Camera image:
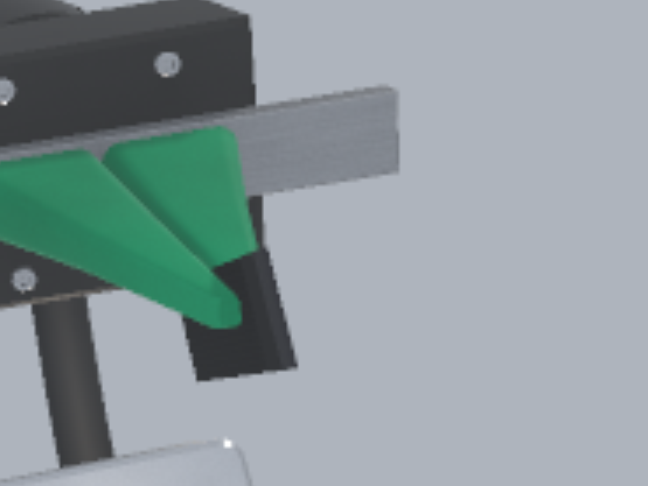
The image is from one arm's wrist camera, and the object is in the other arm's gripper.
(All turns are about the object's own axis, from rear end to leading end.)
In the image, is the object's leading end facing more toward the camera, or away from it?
toward

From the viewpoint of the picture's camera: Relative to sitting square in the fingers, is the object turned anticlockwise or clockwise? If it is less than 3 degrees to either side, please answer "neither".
neither
